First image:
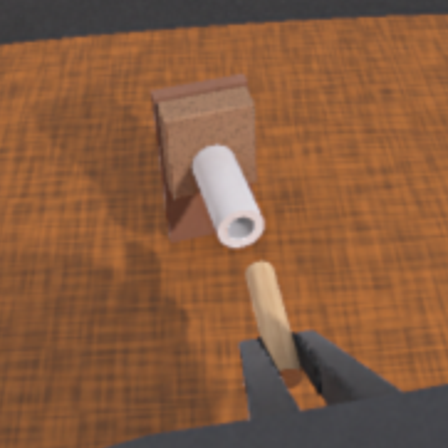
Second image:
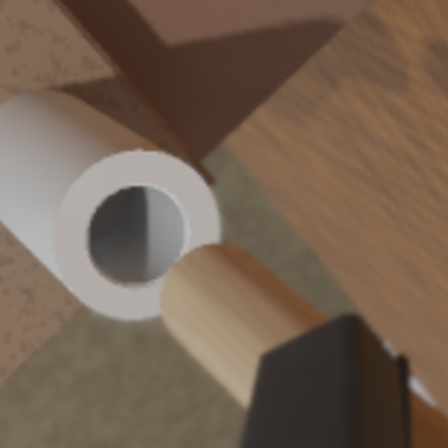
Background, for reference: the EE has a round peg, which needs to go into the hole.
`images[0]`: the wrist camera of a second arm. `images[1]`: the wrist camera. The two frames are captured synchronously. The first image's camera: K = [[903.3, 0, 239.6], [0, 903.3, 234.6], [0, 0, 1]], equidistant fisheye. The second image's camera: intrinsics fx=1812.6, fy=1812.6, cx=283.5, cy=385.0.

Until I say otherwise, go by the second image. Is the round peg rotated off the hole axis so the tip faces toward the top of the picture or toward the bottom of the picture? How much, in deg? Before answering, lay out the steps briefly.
Tip at (212, 295)
10 mm back along its center line: (256, 336)
If it were straight, that would be at (250, 326)
The difference has a component of 11.1 px toward the bottom of the picture
At about 11.92 px/mm, that's 11.1 / 11.92 = 0.9 mm
Its back end leans asin(0.9 / 10) = 5° that way, so its tip points toward the top of the picture
So: 5° up
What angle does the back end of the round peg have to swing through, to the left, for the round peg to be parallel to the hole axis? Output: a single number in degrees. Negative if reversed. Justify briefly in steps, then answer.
Tip at (212, 295)
10 mm back along its center line: (256, 336)
If it were straight, that would be at (250, 326)
The difference has a component of 6.4 px to the right
At about 11.78 px/mm, that's 6.4 / 11.78 = 0.5 mm
Its back end leans asin(0.5 / 10) = 3° that way, so its tip points to the left
So: 3
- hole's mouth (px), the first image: (241, 228)
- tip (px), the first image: (259, 272)
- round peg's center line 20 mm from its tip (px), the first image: (270, 314)
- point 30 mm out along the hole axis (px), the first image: (265, 286)
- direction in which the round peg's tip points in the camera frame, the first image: [-0.16, -0.63, 0.76]
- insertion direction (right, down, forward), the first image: [-0.26, -0.63, 0.73]
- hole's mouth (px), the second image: (138, 236)
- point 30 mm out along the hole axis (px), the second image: (238, 315)
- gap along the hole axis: 23.2 mm
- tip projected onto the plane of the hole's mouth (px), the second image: (137, 236)
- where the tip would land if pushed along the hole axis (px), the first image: (241, 228)
